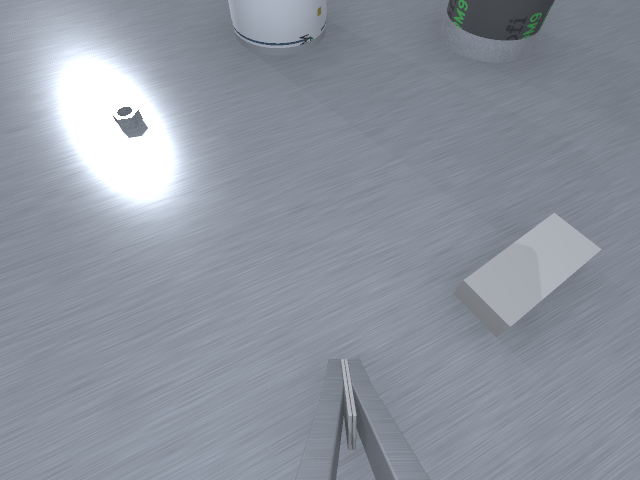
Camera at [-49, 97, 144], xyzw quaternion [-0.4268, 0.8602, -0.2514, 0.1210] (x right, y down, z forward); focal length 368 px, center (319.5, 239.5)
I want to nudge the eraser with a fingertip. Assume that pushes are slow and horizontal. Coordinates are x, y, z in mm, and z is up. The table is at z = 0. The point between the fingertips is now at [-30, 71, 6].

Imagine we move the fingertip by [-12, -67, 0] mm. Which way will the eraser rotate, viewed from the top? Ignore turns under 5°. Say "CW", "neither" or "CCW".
neither

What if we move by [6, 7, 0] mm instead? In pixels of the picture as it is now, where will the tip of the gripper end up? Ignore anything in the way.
[318, 372]

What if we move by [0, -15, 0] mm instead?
[375, 347]

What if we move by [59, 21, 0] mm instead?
[213, 285]
